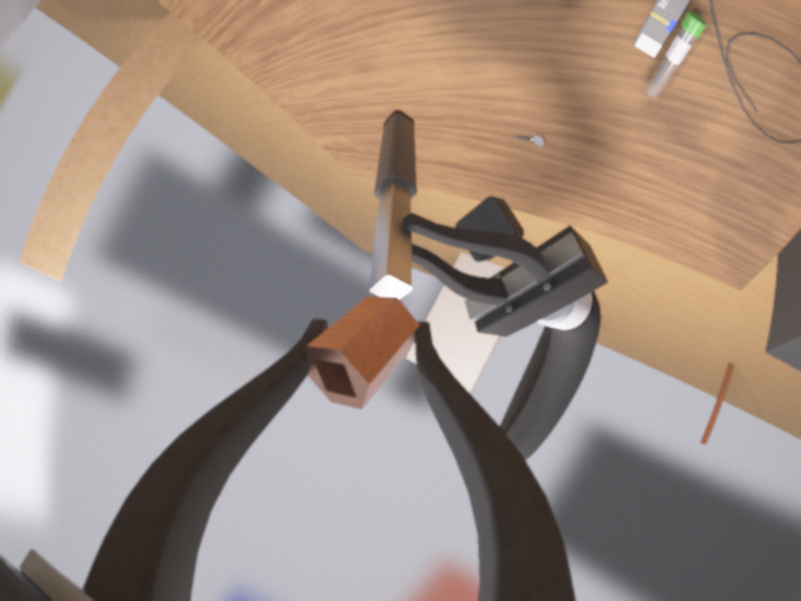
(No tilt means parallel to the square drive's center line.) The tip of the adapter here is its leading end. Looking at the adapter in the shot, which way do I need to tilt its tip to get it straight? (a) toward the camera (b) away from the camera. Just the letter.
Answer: a

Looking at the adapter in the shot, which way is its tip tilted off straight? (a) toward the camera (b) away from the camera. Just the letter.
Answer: b

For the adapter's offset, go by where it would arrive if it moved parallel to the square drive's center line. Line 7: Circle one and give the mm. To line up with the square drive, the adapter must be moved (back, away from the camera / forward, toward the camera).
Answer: Forward, toward the camera, 1.8 mm

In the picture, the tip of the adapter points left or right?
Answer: right

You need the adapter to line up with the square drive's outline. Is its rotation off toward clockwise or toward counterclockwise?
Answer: It's off toward clockwise.
